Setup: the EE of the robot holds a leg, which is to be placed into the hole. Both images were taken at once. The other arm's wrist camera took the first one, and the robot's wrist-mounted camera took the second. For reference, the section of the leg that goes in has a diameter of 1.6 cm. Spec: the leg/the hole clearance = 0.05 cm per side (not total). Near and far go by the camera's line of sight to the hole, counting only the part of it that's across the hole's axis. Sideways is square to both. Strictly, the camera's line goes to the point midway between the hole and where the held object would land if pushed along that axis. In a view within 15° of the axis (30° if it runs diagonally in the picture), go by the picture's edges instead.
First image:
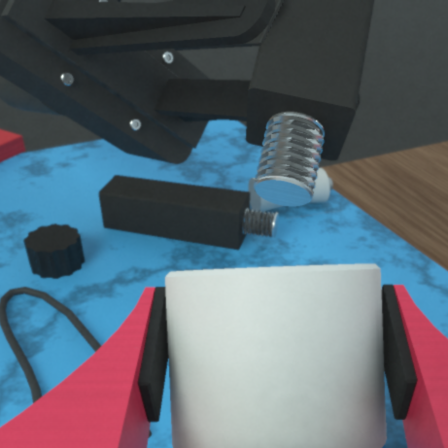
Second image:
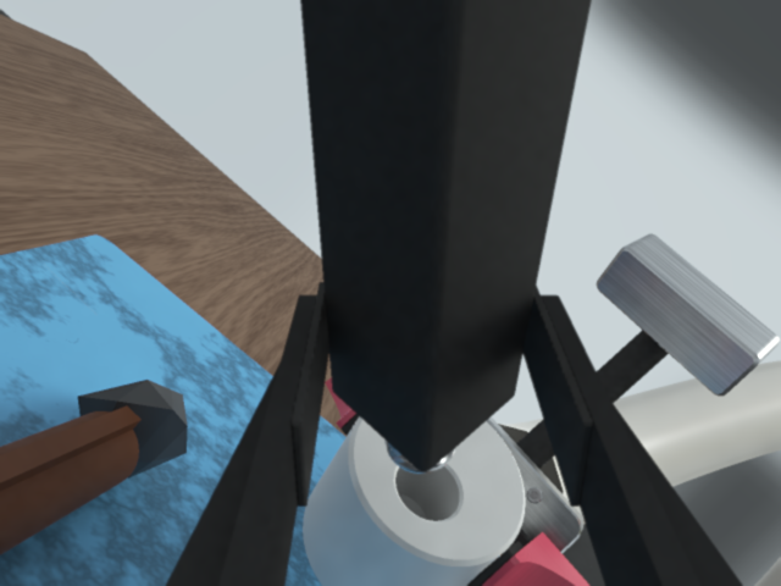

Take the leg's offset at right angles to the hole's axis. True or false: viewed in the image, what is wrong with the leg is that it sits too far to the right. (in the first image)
True
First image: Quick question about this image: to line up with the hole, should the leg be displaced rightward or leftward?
It should be displaced leftward.
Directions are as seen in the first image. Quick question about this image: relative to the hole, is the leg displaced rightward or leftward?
It's displaced rightward.
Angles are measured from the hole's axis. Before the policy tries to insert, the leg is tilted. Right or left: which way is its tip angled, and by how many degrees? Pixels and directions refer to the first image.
Left, 13.1 degrees
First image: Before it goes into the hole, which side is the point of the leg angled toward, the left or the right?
It's angled toward the left.
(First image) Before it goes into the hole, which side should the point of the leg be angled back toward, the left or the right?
It should be angled back toward the right.
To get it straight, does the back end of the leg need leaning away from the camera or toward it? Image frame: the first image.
Toward the camera
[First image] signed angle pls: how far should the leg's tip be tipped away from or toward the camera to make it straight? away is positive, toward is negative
+17.6°
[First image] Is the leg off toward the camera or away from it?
away
